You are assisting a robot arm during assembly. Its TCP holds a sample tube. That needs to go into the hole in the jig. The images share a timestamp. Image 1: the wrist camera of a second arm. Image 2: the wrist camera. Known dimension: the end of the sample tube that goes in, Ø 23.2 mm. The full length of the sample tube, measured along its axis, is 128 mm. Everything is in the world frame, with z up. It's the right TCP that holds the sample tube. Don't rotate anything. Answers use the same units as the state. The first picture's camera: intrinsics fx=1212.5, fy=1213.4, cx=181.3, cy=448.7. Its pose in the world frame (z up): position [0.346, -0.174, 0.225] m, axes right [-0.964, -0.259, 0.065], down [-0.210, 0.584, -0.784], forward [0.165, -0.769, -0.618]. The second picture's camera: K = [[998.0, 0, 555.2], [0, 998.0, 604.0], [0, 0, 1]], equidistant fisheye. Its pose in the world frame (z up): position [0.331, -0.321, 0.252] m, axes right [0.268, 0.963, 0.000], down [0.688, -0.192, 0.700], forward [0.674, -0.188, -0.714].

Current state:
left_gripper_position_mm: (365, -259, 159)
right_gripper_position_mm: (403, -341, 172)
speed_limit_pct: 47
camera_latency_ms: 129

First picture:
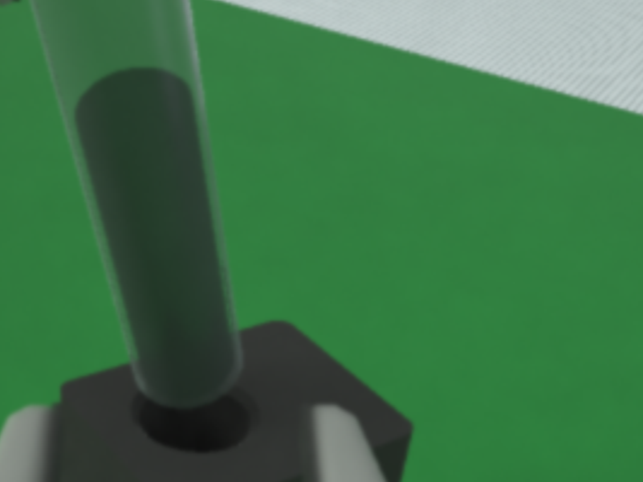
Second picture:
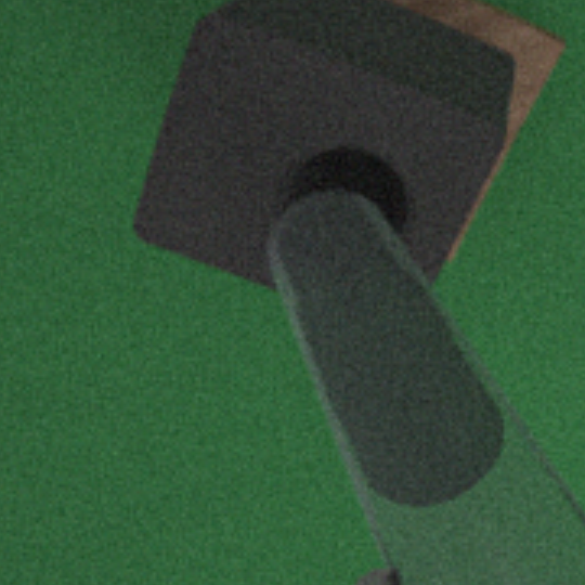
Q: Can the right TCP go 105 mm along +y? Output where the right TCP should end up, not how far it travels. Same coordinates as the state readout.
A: (403, -236, 172)
